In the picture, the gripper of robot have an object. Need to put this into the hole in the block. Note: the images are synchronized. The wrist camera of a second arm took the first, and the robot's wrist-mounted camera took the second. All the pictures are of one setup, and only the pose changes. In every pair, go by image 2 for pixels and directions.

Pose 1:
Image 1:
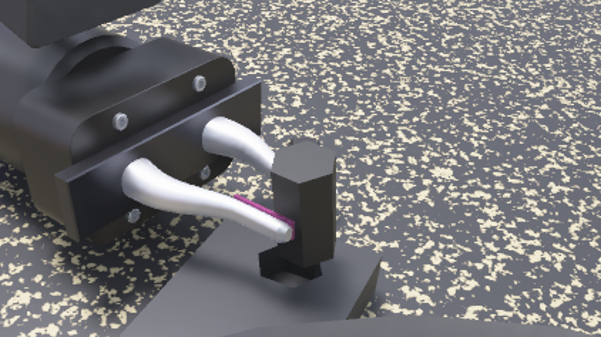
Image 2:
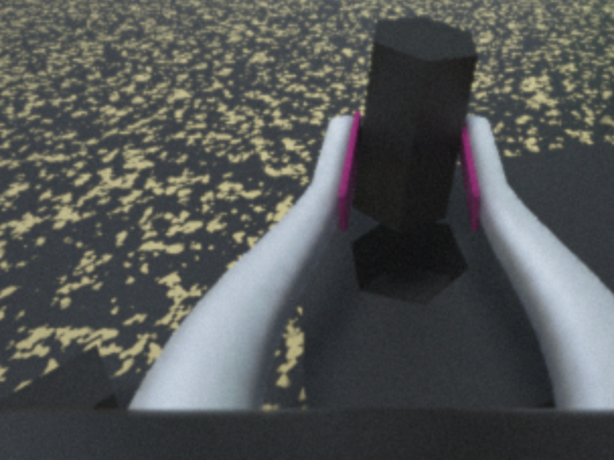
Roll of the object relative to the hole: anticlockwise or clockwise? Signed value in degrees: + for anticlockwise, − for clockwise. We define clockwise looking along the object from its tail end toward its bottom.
-14

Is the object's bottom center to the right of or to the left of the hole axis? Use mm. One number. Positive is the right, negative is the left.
-1

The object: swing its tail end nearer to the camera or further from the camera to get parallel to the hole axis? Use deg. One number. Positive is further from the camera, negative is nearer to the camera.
+3

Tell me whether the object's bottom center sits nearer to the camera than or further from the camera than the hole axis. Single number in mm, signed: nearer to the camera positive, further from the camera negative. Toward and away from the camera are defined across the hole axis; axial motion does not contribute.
-5

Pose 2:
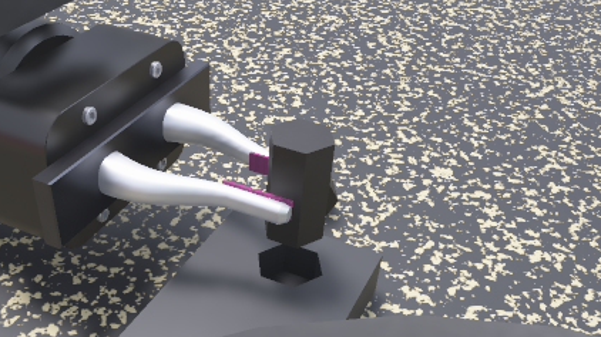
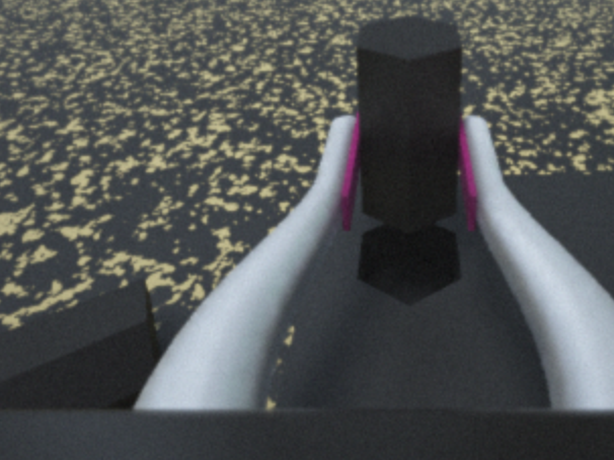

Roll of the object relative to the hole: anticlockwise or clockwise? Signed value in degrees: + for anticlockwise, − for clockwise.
0

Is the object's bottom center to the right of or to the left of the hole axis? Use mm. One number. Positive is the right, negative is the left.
0

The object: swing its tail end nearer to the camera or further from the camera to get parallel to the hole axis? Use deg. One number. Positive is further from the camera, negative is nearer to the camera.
0

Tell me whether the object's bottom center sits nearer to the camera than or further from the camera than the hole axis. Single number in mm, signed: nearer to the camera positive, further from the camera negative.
0

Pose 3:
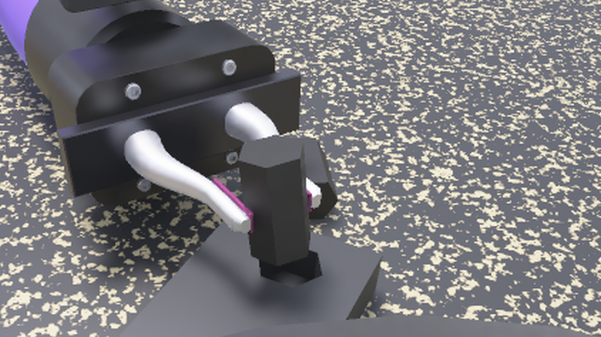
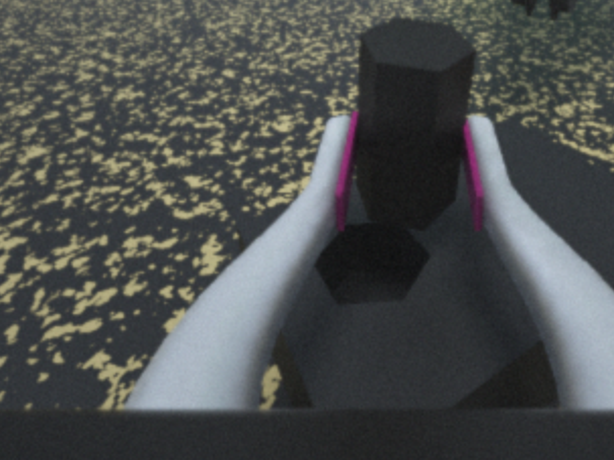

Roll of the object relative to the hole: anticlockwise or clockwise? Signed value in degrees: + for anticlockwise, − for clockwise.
-12

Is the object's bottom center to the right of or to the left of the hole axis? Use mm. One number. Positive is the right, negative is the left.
+7

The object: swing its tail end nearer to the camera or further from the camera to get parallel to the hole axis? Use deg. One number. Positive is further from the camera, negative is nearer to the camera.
+8

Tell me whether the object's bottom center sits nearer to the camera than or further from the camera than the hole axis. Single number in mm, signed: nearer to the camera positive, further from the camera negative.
-3

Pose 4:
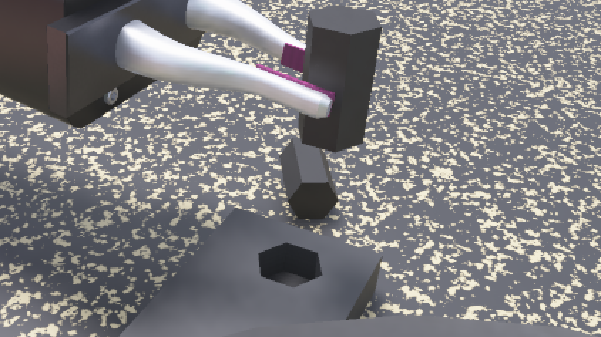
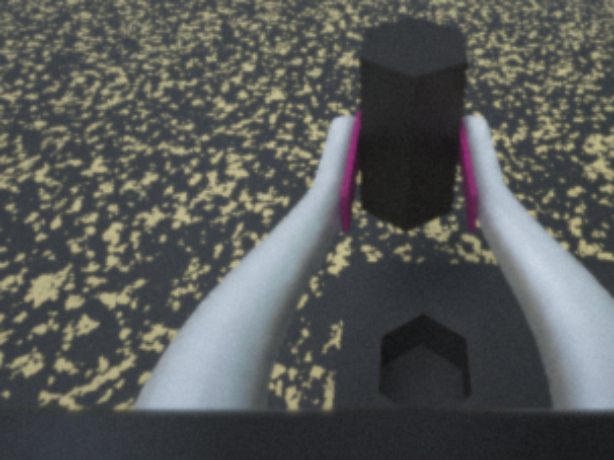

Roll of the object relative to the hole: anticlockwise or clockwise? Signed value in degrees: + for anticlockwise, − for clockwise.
0

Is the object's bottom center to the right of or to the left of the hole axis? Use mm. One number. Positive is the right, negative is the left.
-6

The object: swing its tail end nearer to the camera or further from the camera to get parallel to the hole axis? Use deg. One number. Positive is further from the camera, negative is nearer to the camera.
0

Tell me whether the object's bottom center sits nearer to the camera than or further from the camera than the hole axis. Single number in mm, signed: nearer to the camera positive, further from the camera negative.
-5
